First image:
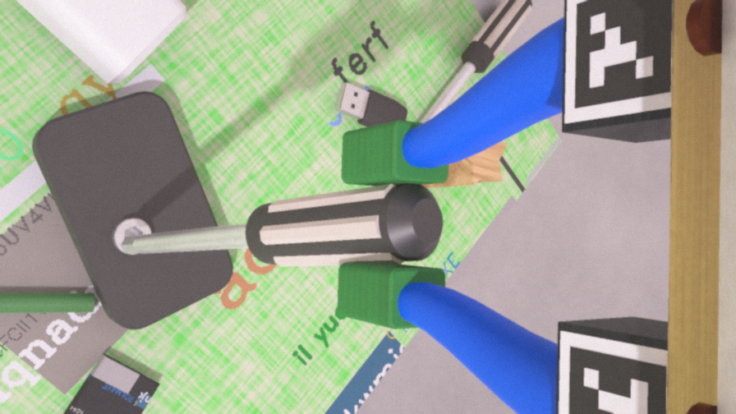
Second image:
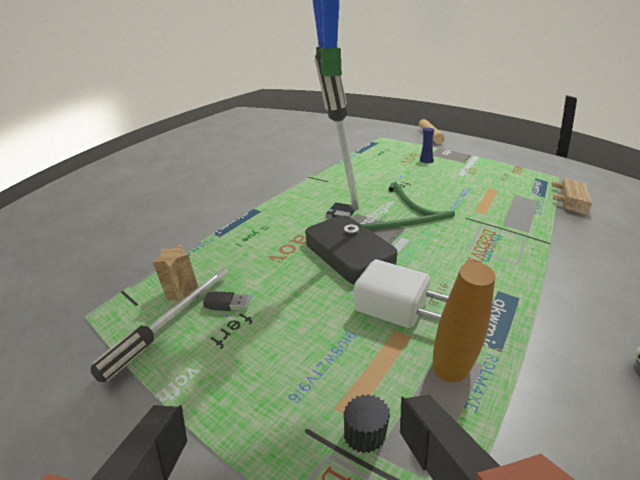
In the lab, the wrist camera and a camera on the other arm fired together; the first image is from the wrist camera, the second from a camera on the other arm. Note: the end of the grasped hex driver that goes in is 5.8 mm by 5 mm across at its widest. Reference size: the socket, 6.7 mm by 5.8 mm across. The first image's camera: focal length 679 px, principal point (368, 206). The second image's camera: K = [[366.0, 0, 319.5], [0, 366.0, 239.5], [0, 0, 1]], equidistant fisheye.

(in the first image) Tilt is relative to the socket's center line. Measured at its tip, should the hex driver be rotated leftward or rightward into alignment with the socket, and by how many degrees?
Rightward, 10°

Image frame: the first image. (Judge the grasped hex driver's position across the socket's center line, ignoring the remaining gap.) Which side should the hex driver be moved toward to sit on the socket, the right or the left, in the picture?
right

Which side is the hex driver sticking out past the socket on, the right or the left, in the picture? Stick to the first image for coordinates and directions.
left

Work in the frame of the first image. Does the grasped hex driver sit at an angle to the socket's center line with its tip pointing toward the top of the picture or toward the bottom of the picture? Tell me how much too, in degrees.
down, 4 degrees

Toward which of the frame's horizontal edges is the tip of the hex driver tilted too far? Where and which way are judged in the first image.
Toward the bottom edge

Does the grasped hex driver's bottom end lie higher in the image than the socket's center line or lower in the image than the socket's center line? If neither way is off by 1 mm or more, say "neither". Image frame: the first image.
lower

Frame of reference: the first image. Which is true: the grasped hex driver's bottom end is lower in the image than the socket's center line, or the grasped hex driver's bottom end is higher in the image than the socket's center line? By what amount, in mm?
lower, 2 mm

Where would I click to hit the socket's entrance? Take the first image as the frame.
(133, 236)

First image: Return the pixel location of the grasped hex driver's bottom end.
(129, 245)

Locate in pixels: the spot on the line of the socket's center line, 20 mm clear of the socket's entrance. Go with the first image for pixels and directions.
(148, 237)

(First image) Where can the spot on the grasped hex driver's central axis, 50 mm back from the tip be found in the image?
(207, 238)

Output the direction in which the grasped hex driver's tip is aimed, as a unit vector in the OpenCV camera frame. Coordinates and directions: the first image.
[-0.66, 0.07, 0.75]

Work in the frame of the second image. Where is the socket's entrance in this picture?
(351, 228)

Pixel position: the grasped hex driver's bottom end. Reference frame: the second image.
(356, 209)

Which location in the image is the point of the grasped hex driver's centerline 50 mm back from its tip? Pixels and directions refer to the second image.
(345, 153)

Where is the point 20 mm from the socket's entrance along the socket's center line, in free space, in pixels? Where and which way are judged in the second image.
(351, 206)

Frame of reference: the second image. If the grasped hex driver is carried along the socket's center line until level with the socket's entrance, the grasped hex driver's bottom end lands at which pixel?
(356, 226)

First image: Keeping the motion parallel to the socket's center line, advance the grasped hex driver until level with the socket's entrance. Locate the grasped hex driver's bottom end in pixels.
(118, 243)

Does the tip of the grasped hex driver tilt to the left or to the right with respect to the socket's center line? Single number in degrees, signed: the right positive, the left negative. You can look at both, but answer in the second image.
+9

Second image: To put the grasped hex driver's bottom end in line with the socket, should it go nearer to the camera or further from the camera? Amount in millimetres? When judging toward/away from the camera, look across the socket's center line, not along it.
nearer, 3 mm

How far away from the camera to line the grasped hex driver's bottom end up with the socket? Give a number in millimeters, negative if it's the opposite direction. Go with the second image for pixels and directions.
-3
